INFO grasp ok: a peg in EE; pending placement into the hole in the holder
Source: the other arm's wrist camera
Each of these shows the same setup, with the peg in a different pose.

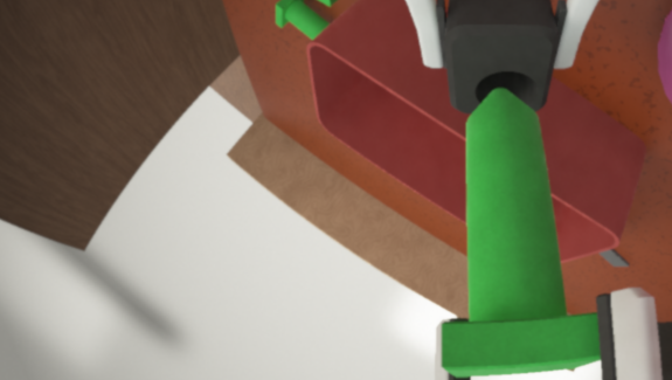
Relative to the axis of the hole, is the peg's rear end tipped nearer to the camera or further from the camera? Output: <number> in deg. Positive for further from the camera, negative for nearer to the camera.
-5

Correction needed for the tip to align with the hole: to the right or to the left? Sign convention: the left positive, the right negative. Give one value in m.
-0.0019

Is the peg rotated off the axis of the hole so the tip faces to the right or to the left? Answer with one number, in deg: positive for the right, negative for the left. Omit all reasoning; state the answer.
-2

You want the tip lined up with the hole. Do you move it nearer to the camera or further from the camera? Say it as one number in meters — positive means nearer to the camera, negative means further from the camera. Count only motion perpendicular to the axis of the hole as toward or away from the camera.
-0.0086

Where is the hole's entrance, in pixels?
(506, 92)

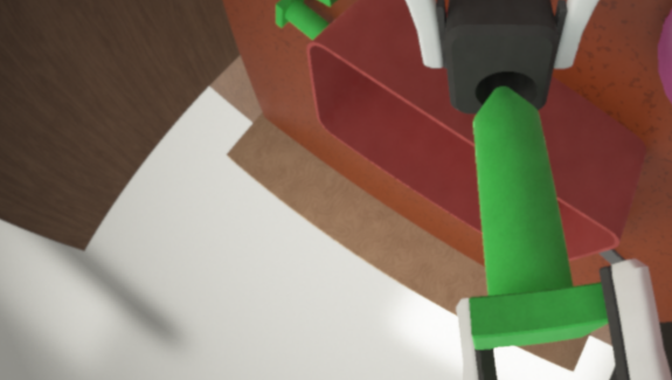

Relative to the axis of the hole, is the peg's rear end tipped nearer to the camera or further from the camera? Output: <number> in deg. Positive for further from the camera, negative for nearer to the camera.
-3

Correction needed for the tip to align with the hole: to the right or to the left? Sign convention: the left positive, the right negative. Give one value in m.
-0.0013

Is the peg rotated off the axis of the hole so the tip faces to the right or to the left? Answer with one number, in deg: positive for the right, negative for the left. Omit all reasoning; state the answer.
-5

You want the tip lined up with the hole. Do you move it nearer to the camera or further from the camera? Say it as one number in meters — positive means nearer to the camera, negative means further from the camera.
-0.0013

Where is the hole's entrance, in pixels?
(506, 92)

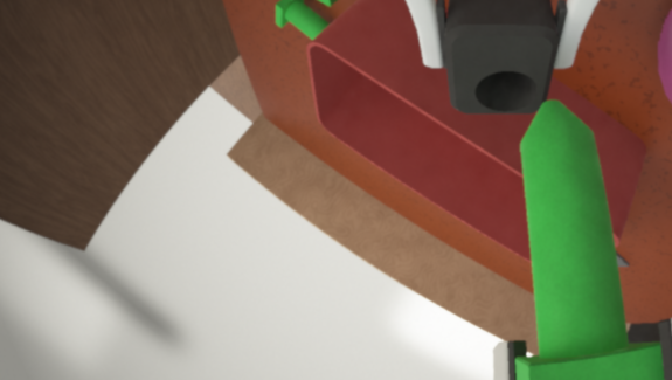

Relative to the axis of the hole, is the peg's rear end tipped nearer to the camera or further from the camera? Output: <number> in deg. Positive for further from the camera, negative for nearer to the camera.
3

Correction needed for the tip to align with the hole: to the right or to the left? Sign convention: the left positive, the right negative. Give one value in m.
0.0129

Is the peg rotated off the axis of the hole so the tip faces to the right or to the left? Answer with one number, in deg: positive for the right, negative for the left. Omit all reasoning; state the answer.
-2

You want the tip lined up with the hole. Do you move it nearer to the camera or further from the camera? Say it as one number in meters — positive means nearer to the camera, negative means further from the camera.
-0.0083

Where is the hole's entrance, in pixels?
(506, 92)

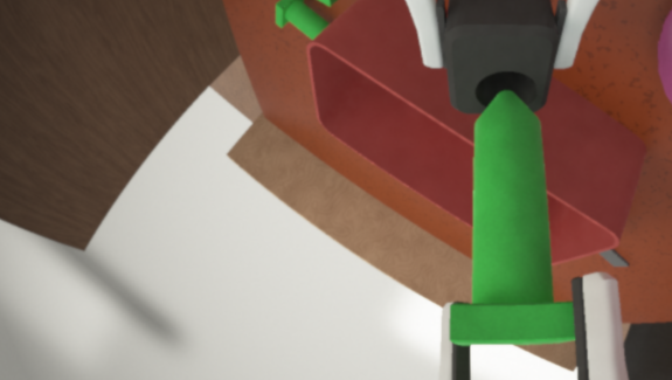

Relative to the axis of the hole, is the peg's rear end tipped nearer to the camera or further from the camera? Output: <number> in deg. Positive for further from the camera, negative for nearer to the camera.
0

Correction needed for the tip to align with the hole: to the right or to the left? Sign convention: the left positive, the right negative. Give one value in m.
0.0000

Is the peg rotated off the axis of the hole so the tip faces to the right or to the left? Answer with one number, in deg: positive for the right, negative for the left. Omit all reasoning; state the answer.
0

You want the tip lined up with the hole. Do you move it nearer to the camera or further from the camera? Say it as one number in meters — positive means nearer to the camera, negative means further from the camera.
0.0000

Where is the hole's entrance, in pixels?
(506, 92)

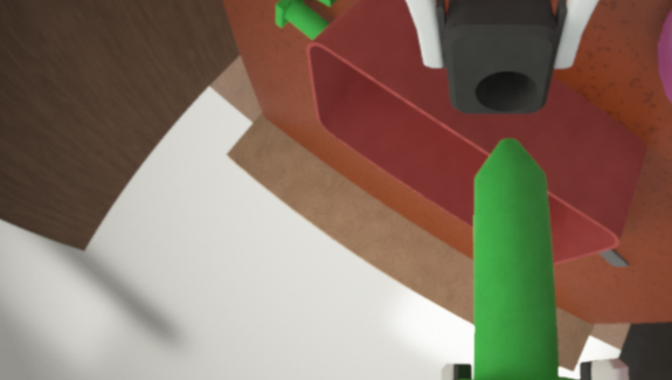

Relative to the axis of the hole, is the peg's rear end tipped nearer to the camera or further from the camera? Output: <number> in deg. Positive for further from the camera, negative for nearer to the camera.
0

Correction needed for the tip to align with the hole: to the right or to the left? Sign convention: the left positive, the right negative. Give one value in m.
0.0000

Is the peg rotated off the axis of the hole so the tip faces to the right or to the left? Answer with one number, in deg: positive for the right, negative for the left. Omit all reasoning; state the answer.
0

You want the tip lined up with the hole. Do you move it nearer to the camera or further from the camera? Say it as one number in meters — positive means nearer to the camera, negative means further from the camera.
0.0000

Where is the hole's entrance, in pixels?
(506, 92)

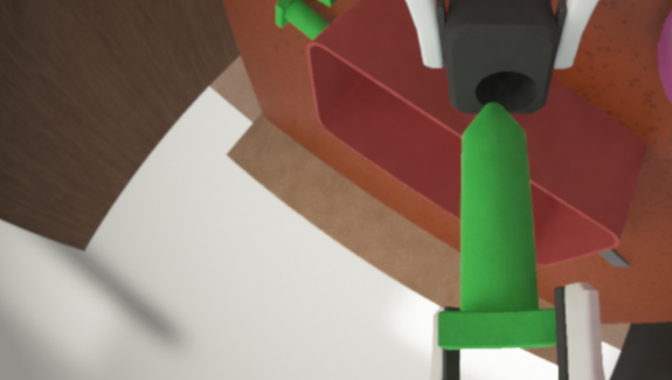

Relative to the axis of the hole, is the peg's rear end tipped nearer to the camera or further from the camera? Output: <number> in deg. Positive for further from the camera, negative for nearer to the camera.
0

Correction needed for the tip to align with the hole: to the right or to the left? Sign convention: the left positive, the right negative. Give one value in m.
-0.0044

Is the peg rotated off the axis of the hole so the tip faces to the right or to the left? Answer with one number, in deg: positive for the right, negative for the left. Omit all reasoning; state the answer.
-1

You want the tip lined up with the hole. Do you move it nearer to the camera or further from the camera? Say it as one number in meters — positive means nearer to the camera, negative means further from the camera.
0.0045

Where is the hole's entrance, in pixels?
(506, 92)
